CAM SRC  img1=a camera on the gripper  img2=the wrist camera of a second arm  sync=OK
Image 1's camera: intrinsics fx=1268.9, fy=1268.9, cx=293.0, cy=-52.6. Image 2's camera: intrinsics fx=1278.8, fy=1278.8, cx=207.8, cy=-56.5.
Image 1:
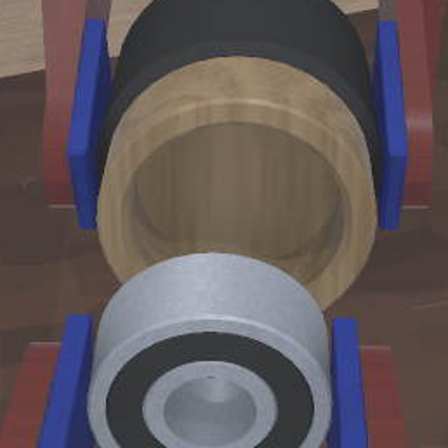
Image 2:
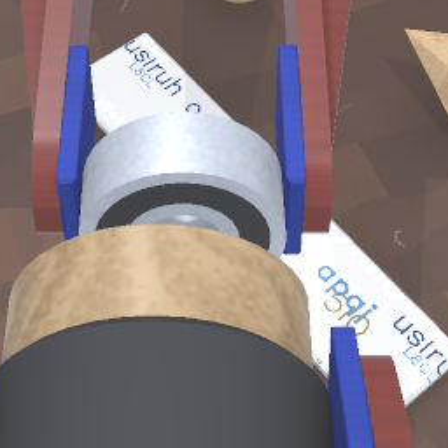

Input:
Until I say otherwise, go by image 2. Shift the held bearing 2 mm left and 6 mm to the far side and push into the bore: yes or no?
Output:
No. That move goes the wrong way. Tilt the held bearing's back end 4° to the near side, pivoting on its leading end. Shift the held bearing 2 mm left and 6 mm to the near side. Then slide it straight in.
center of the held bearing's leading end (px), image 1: [213, 344]
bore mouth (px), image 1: [236, 223]
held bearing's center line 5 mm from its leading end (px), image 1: [211, 380]
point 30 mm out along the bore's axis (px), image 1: [228, 418]
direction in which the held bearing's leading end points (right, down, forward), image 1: [-0.03, -0.43, 0.90]
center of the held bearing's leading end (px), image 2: [182, 240]
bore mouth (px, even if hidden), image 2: [159, 307]
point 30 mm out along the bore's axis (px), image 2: [166, 85]
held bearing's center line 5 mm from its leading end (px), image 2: [182, 205]
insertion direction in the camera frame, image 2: [0.00, 0.69, -0.73]
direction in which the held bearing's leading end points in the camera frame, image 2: [0.01, 0.64, -0.77]
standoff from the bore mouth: 12 mm
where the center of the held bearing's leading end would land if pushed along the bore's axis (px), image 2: [180, 339]
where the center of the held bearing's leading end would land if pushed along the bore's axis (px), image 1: [217, 271]

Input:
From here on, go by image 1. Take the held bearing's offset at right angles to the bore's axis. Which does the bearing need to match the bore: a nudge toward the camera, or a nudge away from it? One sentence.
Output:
It needs a nudge toward the camera.
